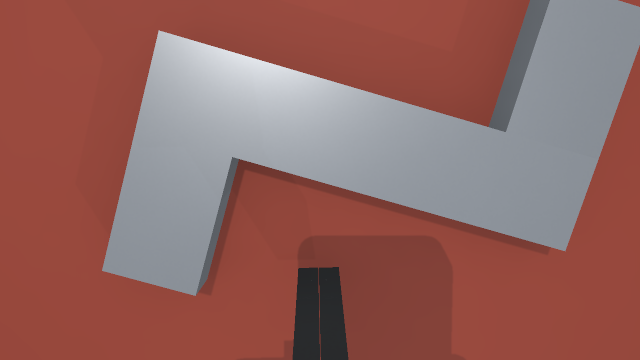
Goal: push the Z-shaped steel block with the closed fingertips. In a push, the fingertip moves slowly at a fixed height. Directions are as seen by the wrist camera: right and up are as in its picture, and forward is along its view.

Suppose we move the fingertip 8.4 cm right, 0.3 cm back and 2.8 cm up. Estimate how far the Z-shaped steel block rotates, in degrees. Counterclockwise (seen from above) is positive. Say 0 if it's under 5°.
12

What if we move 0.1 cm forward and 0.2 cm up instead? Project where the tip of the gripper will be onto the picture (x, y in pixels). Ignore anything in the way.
(318, 278)

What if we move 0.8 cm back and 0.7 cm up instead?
(318, 270)

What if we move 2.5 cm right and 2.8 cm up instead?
(399, 195)
